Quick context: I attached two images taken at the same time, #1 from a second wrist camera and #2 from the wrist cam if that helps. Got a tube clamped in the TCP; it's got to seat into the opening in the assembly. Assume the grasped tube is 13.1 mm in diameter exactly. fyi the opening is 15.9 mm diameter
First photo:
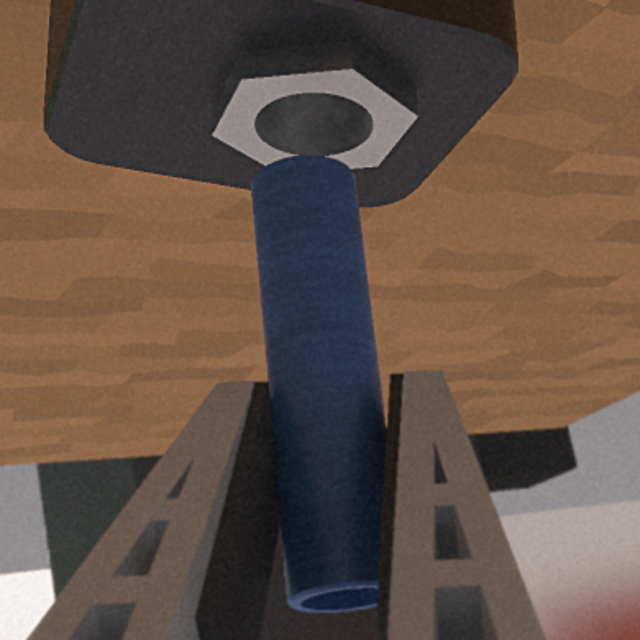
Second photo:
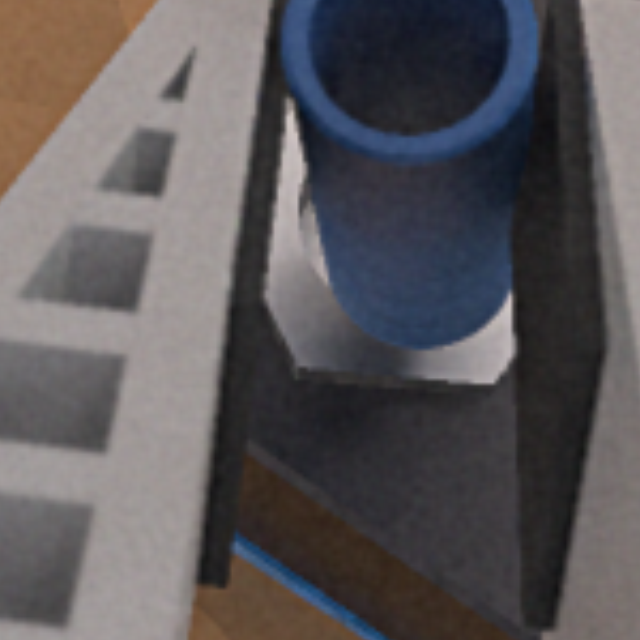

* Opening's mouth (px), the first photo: [314, 126]
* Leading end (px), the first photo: [303, 184]
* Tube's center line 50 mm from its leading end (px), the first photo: [345, 573]
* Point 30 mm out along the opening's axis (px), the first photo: [318, 335]
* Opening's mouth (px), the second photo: [407, 213]
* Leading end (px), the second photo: [421, 254]
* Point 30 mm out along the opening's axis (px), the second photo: [443, 90]
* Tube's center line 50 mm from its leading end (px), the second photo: [409, 53]
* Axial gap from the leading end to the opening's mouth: 12.0 mm
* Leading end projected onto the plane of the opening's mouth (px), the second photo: [408, 294]
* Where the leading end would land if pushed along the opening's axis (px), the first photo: [302, 101]

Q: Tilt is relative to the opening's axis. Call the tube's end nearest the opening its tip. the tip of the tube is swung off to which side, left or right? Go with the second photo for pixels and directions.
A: right

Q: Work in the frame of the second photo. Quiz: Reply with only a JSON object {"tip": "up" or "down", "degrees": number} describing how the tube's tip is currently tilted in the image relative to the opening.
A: {"tip": "up", "degrees": 2}

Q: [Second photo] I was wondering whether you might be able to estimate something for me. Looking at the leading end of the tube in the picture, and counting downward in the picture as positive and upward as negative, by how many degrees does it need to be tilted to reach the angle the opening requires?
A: +2°

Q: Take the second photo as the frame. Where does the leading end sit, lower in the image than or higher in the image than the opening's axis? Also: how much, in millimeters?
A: Lower, 6.1 mm

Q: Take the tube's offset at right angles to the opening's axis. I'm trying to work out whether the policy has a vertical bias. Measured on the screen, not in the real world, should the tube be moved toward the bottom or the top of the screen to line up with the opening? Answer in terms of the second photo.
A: Top
